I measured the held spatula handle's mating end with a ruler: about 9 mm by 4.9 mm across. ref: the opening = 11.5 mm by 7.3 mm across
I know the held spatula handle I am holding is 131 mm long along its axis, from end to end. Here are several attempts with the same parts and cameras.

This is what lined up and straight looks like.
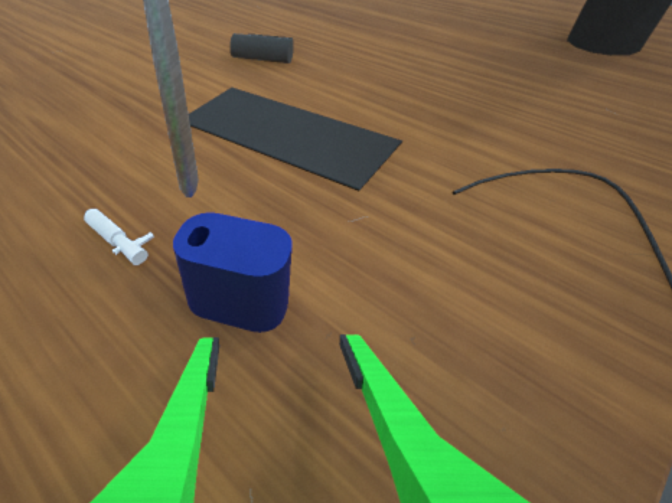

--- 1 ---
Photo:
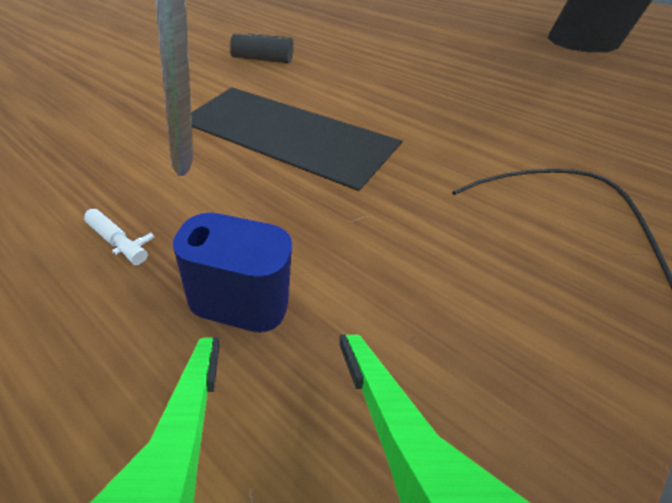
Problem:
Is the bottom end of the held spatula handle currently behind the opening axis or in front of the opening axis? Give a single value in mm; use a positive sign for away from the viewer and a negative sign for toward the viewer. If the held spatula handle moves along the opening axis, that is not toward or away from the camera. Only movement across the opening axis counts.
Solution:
0.8
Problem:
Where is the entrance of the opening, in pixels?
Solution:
(198, 236)
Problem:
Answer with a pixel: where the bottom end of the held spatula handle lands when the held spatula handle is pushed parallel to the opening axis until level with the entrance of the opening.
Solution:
(195, 235)
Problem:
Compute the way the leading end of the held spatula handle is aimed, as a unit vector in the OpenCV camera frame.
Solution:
[-0.07, 0.65, 0.76]

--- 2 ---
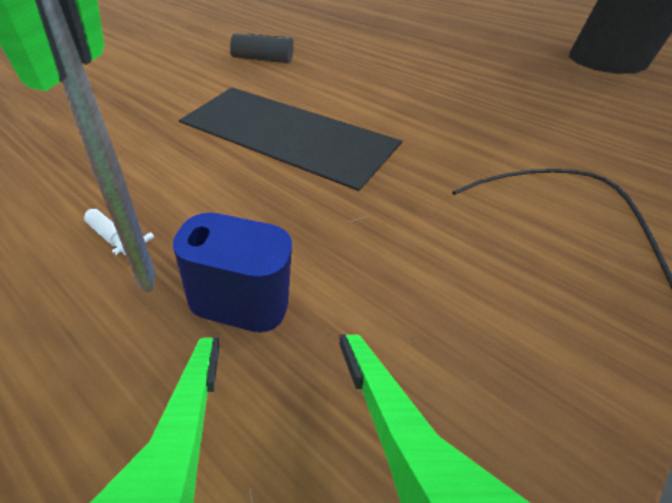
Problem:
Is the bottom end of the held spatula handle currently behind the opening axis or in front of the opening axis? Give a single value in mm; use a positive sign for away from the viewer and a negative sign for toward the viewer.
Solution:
-26.2
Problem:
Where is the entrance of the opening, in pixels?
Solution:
(198, 236)
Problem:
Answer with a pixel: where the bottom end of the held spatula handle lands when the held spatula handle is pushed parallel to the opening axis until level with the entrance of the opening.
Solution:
(154, 301)
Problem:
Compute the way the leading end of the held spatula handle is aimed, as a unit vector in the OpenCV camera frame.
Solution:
[0.03, 0.65, 0.76]

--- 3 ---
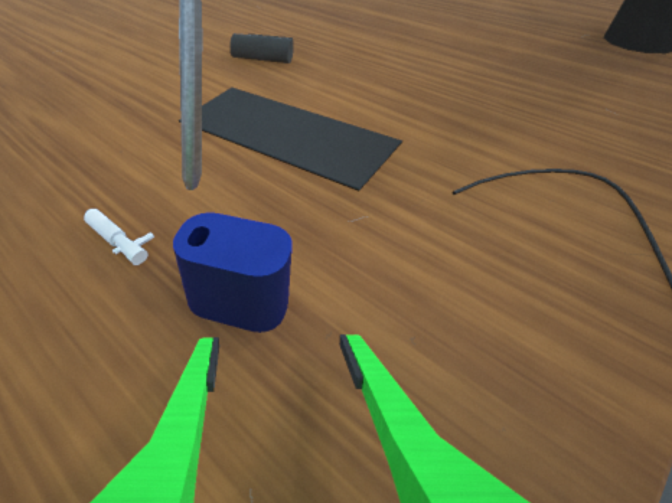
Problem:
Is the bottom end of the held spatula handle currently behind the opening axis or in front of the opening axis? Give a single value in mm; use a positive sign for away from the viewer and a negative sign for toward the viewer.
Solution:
-1.7
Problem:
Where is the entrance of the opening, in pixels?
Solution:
(198, 236)
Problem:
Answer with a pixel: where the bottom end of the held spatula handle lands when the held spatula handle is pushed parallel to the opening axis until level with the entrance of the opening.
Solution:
(201, 238)
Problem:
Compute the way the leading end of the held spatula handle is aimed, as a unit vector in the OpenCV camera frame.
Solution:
[-0.07, 0.85, 0.52]

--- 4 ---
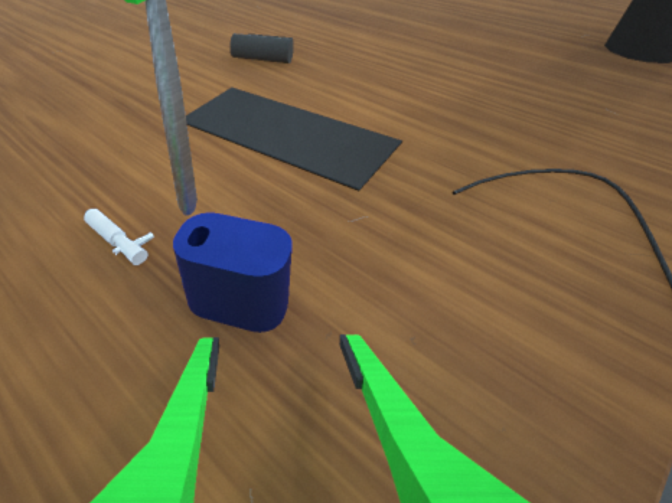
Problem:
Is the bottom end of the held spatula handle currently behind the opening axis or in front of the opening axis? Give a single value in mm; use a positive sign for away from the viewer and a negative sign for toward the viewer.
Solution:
3.3
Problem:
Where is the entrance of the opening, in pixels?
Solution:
(198, 236)
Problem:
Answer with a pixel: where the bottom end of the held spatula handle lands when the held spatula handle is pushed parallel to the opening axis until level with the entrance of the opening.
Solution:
(193, 231)
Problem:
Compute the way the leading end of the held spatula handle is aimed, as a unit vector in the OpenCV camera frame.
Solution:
[0.04, 0.76, 0.65]

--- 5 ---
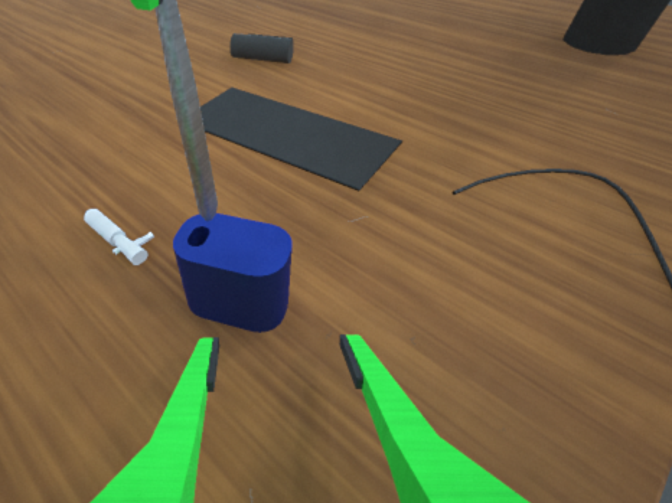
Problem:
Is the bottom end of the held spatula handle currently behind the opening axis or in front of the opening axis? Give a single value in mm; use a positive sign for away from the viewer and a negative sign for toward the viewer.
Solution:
-3.0
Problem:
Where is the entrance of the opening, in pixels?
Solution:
(198, 236)
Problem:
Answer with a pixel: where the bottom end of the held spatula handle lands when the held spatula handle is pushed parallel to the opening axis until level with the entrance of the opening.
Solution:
(213, 239)
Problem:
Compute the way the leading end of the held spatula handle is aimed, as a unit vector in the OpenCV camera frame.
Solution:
[0.09, 0.67, 0.74]

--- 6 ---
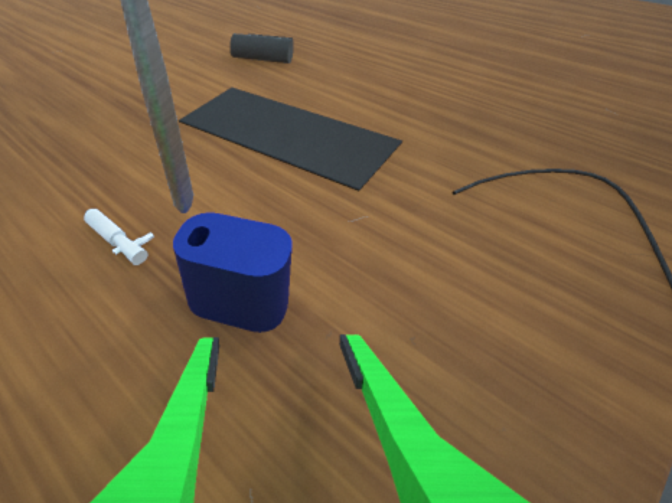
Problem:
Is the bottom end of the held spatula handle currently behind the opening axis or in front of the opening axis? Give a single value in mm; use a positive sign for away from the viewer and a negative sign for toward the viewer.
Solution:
-4.0
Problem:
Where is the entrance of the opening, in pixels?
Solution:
(198, 236)
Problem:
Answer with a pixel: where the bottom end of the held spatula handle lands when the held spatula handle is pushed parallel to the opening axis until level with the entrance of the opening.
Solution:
(193, 244)
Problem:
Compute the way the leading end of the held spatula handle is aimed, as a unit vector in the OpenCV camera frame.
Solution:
[0.06, 0.60, 0.80]
